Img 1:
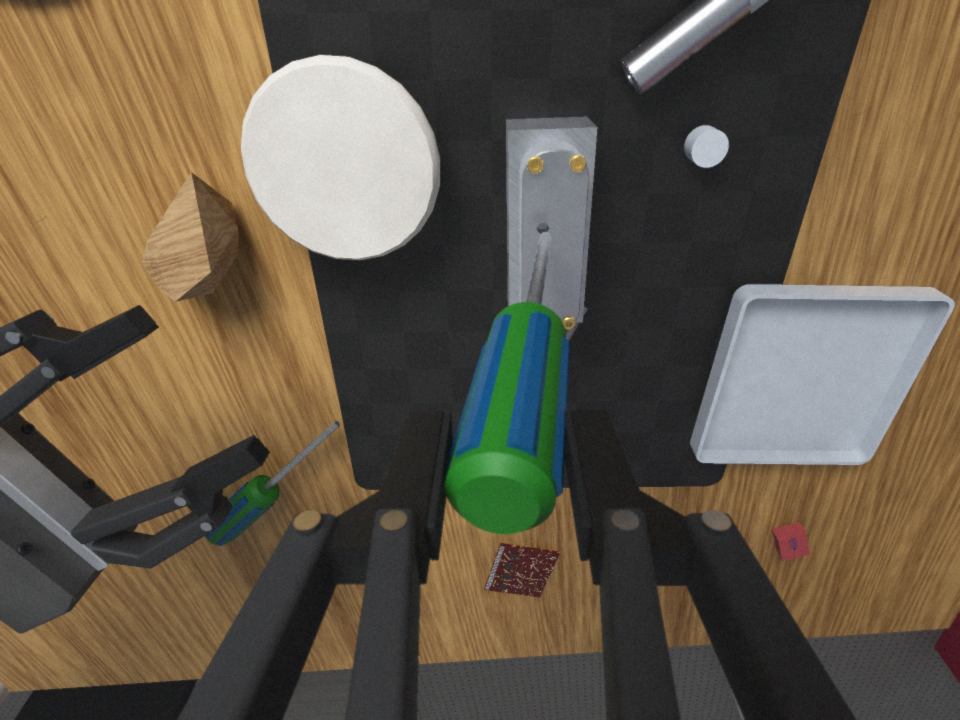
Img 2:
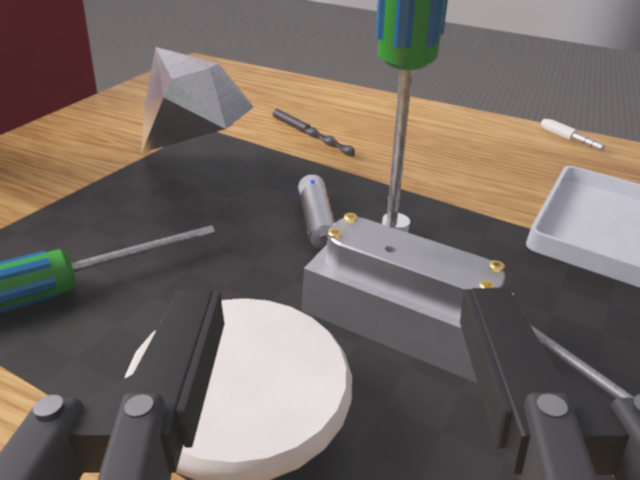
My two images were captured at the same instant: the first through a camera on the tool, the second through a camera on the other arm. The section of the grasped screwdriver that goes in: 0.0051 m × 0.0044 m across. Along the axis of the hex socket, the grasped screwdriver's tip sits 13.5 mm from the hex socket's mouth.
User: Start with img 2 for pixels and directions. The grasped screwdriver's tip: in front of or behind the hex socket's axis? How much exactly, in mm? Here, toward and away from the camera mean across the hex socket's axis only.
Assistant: 0.3 mm behind

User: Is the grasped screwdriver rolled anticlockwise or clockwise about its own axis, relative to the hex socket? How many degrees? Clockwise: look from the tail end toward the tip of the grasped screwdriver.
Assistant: 0.0°

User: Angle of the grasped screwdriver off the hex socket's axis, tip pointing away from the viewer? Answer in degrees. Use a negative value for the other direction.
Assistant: 8.5

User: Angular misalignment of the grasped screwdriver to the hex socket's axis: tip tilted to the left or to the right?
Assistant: right

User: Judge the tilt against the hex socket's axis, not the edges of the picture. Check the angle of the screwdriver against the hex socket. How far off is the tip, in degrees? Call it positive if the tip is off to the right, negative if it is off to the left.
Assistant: +2.8°

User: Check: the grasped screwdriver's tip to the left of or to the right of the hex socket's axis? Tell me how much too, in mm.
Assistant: 1.2 mm left

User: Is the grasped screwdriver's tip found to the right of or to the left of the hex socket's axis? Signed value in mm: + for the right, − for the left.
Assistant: -1.2
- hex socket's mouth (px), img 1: (542, 228)
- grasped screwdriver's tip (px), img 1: (545, 236)
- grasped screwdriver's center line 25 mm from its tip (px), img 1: (541, 258)
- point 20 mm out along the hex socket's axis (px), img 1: (547, 244)
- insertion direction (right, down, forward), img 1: [0.00, -0.54, 0.84]
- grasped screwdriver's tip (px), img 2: (391, 225)
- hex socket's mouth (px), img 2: (390, 249)
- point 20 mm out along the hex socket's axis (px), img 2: (396, 214)
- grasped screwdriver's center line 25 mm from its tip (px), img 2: (395, 182)
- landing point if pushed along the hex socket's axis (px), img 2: (387, 248)
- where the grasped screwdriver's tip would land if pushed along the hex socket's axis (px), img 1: (542, 226)
